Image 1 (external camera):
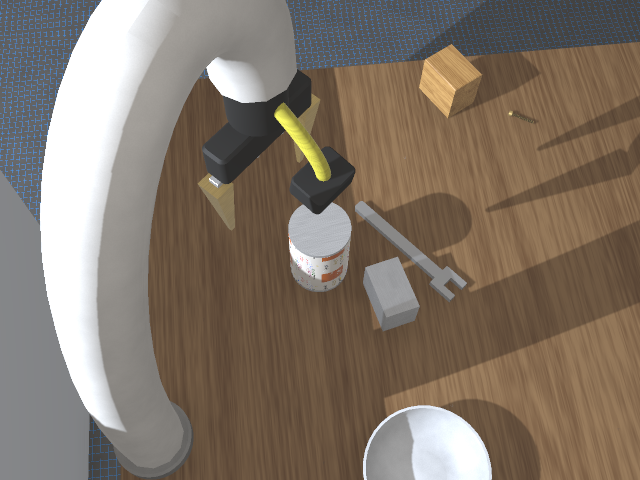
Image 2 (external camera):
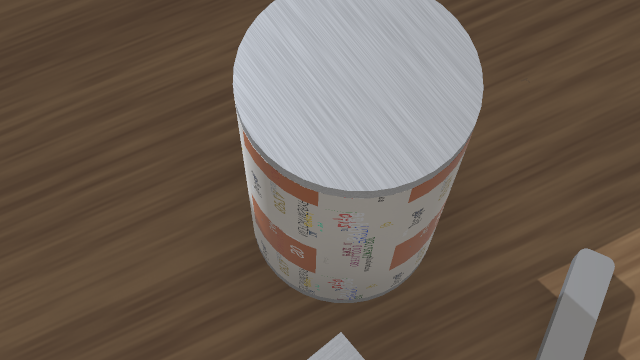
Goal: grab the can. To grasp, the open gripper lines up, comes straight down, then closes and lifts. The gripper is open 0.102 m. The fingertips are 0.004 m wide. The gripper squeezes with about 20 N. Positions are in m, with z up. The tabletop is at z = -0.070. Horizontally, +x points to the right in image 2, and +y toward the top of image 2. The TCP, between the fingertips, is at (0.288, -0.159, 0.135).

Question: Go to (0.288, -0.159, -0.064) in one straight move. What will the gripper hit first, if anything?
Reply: The can
